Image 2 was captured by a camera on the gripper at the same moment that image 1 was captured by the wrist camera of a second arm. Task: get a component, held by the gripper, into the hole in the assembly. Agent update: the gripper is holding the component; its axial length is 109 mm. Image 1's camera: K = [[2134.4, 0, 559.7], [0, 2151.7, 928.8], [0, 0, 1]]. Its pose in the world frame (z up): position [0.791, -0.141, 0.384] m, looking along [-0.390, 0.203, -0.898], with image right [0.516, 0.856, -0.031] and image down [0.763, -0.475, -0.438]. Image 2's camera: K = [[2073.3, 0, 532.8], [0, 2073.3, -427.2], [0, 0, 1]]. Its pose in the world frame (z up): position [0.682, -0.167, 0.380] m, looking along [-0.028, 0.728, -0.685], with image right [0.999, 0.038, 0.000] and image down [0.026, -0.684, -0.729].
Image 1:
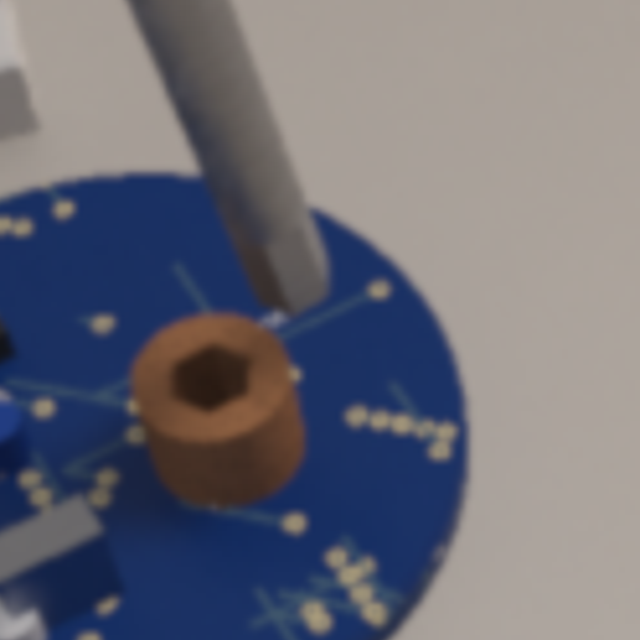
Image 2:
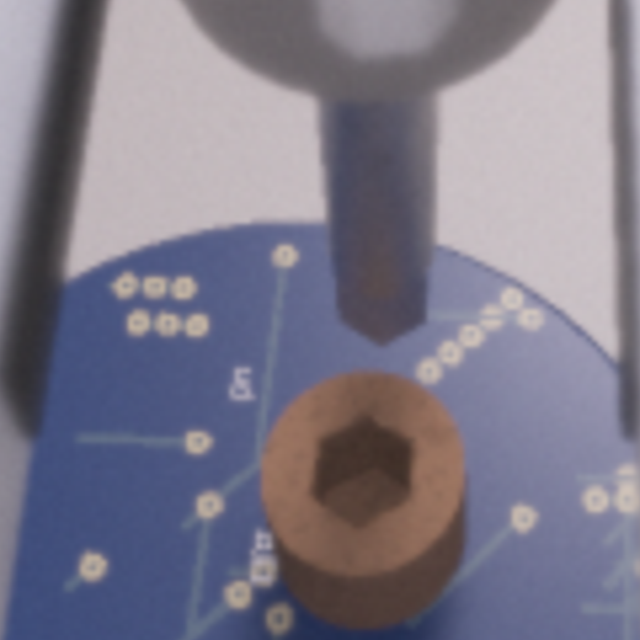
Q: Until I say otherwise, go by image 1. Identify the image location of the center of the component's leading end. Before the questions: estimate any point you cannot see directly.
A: (294, 285)

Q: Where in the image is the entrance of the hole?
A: (210, 376)

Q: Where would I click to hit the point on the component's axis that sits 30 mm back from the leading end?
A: (189, 26)

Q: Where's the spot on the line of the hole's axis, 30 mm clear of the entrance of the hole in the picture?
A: (137, 100)

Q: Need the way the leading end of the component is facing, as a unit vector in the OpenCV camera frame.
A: [0.13, 0.32, 0.94]

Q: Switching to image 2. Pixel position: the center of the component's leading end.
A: (384, 298)

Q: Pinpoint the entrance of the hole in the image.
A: (362, 469)

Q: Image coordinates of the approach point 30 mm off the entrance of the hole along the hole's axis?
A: (333, 242)

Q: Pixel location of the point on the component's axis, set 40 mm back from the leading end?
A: (376, 38)

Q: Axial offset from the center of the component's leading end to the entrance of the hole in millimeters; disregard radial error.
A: 6.7 mm

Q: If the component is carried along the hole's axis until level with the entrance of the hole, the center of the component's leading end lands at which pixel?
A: (388, 345)

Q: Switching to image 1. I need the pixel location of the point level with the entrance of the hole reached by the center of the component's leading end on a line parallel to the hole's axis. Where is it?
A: (305, 340)

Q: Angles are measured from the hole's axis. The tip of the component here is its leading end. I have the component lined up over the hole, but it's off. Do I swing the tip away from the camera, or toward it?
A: Toward the camera.

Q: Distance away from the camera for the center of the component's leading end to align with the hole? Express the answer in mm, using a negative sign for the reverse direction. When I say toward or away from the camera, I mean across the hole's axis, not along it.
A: -1.7

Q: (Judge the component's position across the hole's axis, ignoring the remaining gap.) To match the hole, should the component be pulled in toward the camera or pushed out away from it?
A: Pulled in

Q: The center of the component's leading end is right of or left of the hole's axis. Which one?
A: Right

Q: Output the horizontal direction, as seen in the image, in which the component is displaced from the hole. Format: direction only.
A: right

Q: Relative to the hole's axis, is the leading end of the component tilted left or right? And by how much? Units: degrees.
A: Right, 7°

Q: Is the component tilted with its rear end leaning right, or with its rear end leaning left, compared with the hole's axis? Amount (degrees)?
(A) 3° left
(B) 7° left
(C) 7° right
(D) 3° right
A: B
